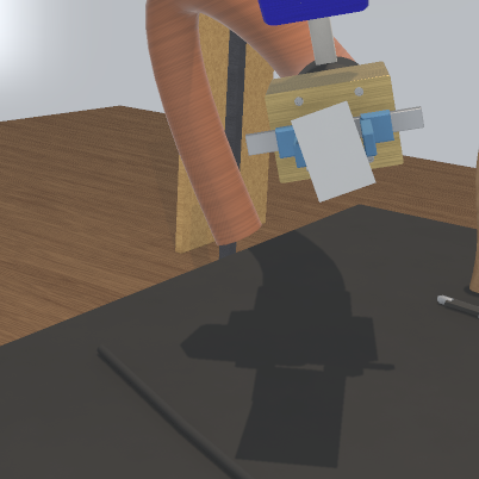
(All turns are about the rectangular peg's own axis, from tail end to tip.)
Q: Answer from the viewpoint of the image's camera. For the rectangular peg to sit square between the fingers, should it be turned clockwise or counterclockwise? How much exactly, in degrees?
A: Clockwise, 10 deg
